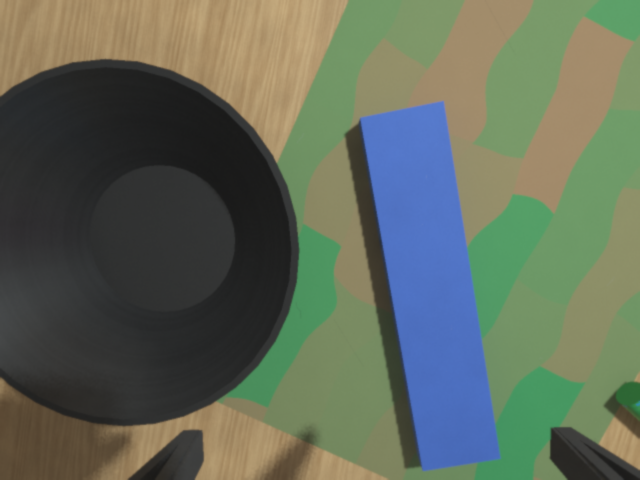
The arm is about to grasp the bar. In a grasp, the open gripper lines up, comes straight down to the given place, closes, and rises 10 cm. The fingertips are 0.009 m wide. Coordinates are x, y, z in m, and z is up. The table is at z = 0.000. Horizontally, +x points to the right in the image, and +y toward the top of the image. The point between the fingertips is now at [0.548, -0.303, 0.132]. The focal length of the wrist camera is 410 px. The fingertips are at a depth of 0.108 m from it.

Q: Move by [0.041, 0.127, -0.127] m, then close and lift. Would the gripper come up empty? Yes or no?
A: Yes

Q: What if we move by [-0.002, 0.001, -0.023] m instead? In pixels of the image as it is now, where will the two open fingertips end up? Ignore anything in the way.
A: [219, 400] and [504, 397]

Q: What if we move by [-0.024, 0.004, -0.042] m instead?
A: [173, 366] and [420, 363]
